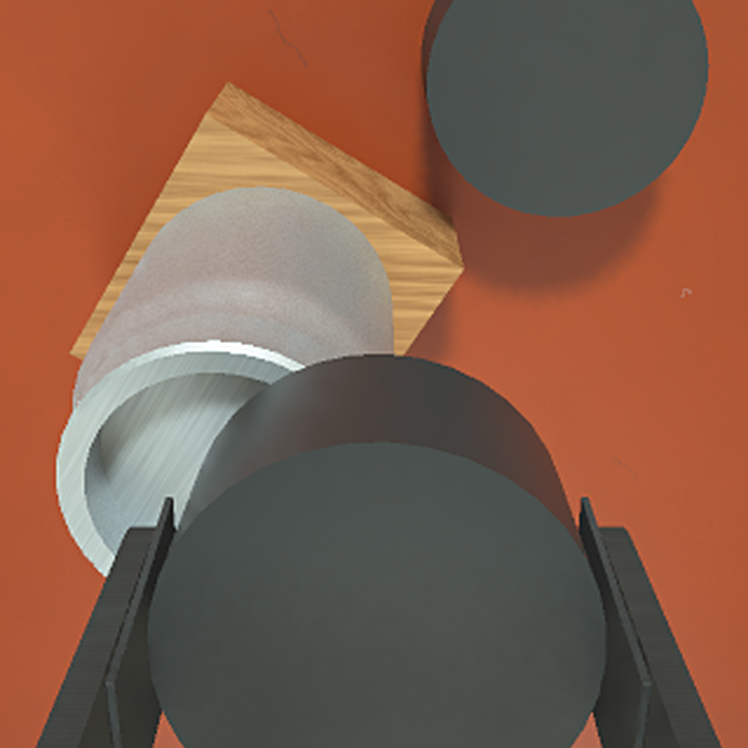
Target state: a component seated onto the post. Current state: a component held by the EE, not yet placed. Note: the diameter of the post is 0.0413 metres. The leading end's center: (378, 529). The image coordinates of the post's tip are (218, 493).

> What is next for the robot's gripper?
Swing the component's rear end 5° to the far side, pivoting on its leading end. Shift the component 20 mm left and 1 mm to the near side. Then slide it straight on.
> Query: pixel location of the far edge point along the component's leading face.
(355, 687)
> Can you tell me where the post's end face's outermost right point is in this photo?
(374, 510)
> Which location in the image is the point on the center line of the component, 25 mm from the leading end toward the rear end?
(376, 649)
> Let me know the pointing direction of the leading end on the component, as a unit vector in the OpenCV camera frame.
[0.01, -0.30, 0.96]
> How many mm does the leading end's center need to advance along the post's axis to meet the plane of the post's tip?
3 mm
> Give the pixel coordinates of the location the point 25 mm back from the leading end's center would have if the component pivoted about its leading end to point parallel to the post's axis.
(379, 668)
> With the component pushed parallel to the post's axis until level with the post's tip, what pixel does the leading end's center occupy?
(378, 515)
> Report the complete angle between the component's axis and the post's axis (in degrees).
6°
